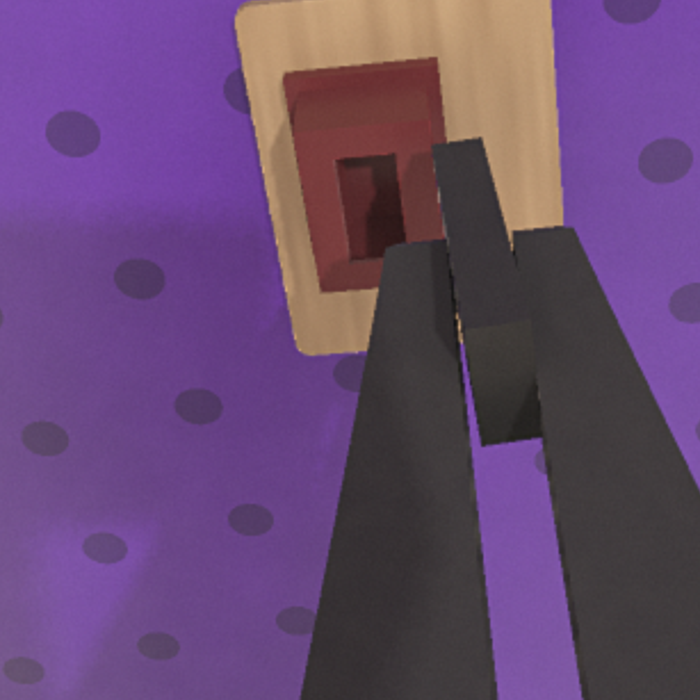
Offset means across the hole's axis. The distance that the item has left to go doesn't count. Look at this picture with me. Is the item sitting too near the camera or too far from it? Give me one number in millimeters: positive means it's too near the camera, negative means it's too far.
+6.6 mm
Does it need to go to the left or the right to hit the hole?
left
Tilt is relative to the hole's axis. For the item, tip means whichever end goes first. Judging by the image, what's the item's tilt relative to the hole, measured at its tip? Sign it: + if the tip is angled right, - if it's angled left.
-3°
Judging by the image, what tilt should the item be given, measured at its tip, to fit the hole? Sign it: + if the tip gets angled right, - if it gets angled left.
3°
